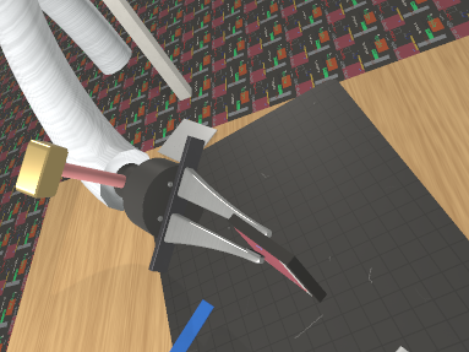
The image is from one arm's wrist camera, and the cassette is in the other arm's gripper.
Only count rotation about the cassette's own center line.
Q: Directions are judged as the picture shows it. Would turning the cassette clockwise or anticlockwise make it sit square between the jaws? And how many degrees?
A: 27 deg anticlockwise

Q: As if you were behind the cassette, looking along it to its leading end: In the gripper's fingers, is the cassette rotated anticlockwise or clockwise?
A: anticlockwise
